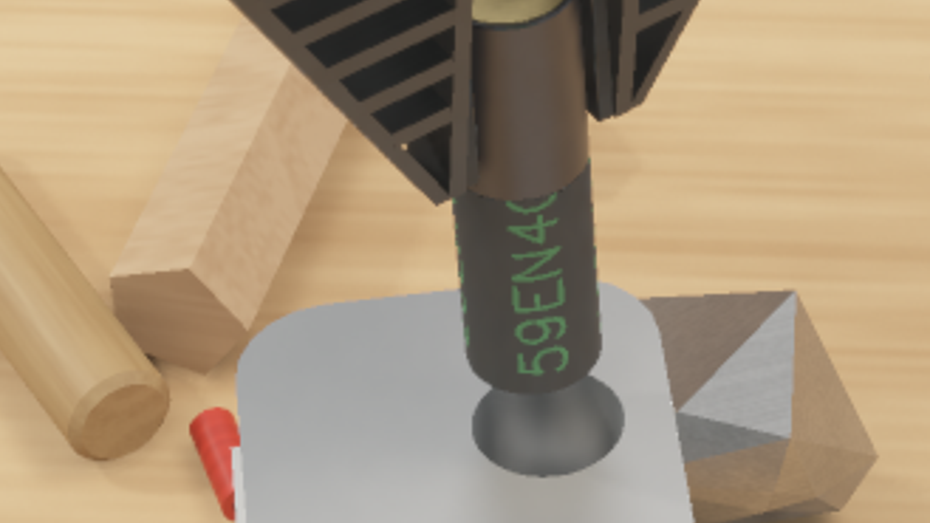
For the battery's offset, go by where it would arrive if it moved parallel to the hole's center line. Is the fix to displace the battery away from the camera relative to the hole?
No
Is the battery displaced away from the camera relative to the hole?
Yes
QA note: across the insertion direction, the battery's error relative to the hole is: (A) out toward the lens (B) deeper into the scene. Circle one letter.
B
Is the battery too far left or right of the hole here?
left
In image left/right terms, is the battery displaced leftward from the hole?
Yes
